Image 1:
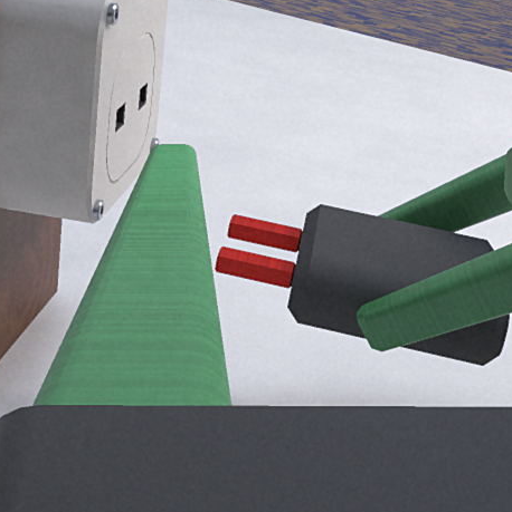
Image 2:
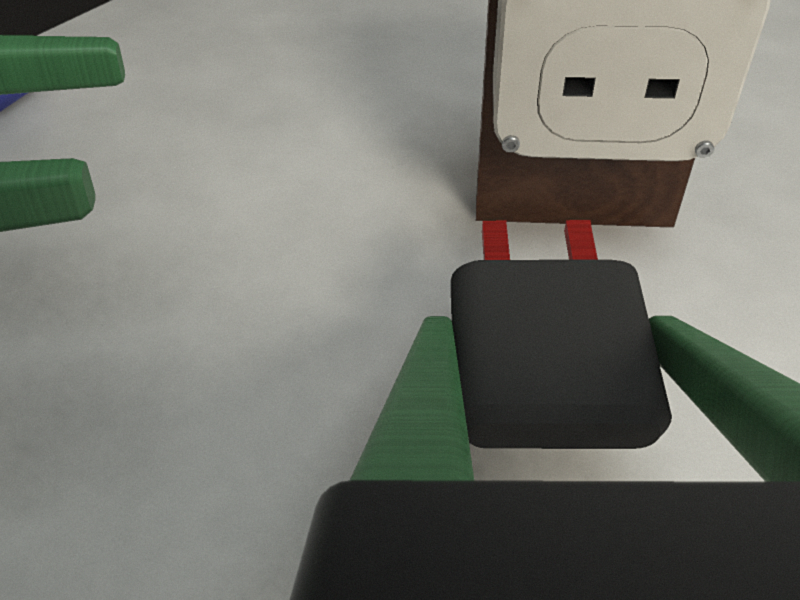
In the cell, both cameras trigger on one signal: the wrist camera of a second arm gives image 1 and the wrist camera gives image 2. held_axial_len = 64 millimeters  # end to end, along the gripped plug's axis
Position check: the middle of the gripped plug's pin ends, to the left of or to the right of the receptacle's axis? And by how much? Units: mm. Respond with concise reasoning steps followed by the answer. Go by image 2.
Leading end at (535, 224), receptacle at (620, 87)
Gap along the axis ≈ 30.3 mm
Pushed straight in, it lands at (531, 157)
Its miss has a component of 97.6 px to the left
Scale that way ≈ 3.67 px/mm
Offset = 97.6 / 3.67 = 26.6 mm
=> left, 26.6 mm
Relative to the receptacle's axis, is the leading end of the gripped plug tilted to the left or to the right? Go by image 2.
left
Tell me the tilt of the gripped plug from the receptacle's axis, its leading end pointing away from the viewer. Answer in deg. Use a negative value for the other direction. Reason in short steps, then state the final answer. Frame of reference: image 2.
If it were straight, the gripped plug would be seen about 40° from end-on
It's seen about 45° from end-on
Its back end leans 45 - 40 = 5° away from the viewer, so its leading end points toward the viewer
=> -5
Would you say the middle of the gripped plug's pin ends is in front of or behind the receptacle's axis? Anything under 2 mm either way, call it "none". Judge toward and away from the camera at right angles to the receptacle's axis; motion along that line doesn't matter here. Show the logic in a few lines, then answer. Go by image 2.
Image 2: leading end at (535, 224), receptacle at (620, 87)
Image 1: leading end at (223, 241), receptacle at (132, 106)
Let g be the gap along the axis, d the offset away from image 2's camera, and s the offset to the right in image 2
s ≈ -26.6 mm
In image 2 it looks 28.2 mm out along the axis: 0.53 g + 0.84 d + 0.1 s = 28.2
In image 1 it looks 26.2 mm out along the axis: 0.97 g + 0.12 d + 0.2 s = 26.2
Solving: g = 30.3 mm, d = 17.6 mm
=> behind
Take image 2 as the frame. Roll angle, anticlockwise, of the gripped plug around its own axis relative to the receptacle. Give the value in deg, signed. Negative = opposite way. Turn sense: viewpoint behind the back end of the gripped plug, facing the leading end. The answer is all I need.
0
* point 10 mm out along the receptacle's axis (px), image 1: (170, 112)
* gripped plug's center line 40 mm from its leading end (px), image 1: (392, 279)
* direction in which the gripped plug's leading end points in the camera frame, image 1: [-0.97, -0.20, 0.16]
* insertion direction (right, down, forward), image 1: [-0.96, -0.14, 0.24]
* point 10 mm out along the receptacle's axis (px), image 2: (624, 108)
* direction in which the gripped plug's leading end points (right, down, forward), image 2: [0.02, -0.77, 0.64]
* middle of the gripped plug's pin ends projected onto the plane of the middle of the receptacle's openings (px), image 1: (101, 220)
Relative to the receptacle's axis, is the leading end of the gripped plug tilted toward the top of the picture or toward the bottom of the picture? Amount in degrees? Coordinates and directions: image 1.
up, 3°
